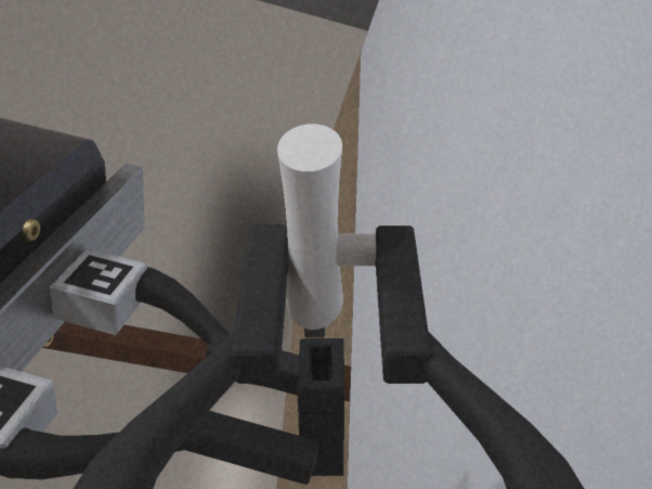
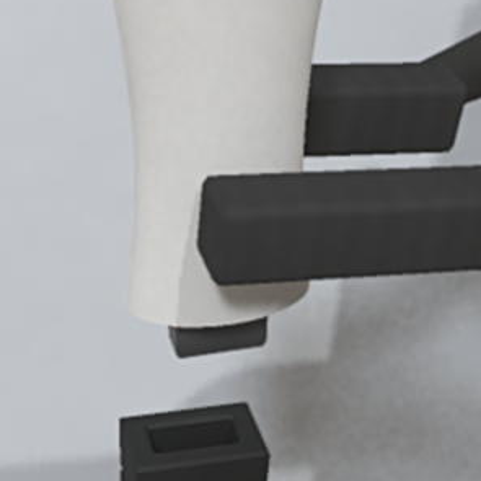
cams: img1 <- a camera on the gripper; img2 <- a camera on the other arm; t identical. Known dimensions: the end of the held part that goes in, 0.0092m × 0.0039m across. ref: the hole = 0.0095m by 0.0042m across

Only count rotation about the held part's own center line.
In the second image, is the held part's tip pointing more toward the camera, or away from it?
Away
